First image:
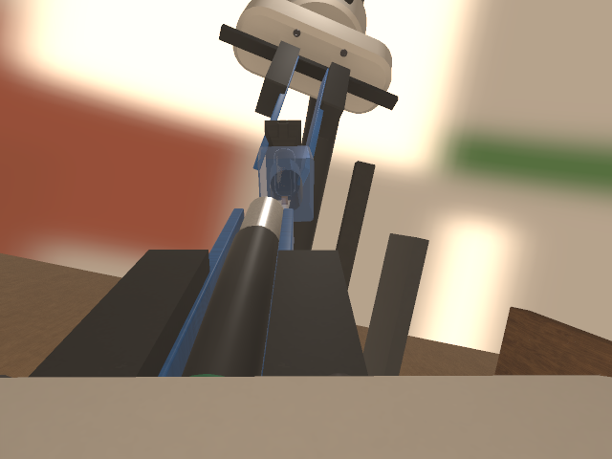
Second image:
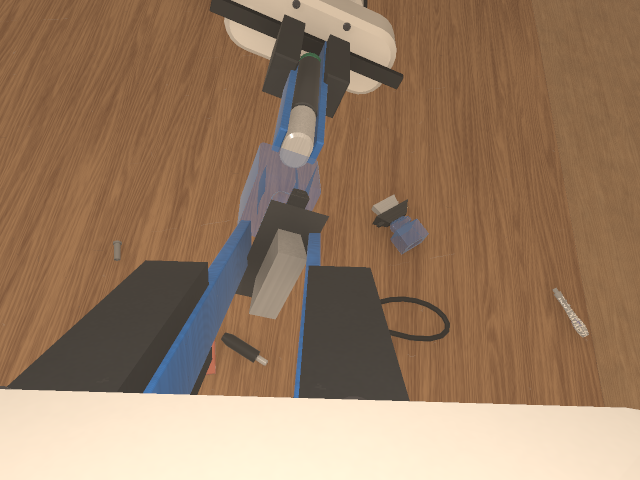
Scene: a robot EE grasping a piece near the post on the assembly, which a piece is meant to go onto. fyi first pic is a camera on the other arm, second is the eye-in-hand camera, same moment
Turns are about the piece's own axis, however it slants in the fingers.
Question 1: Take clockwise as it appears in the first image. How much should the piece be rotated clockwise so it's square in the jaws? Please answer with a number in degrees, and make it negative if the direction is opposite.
21

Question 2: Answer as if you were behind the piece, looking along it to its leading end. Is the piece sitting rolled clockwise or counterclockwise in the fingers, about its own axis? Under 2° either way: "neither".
Clockwise

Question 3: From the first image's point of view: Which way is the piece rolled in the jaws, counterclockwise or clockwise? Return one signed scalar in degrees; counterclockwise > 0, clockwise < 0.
21
